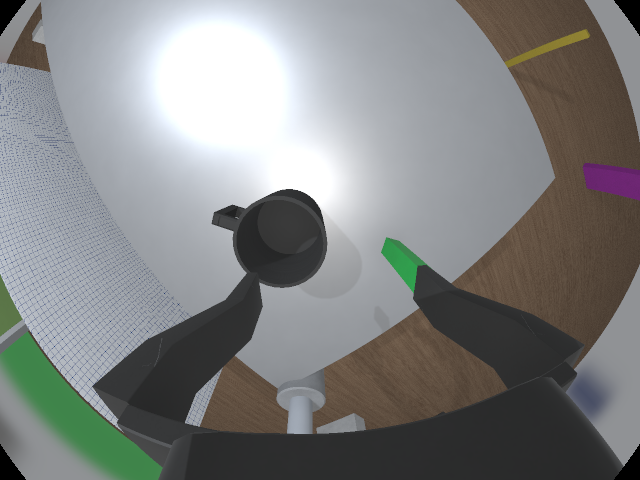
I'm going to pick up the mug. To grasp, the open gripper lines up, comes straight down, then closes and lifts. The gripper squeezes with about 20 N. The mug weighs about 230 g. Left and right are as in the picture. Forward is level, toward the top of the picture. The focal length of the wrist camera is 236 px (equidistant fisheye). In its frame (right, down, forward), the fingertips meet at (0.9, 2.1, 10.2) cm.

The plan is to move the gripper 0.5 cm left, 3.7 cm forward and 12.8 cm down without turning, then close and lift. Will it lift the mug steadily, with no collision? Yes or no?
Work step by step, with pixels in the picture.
Open fingertips: (282, 188) and (358, 186)
Their height above the table: 6.5 cm
Way in: a finger hits the mug at (279, 200).
Answer: No
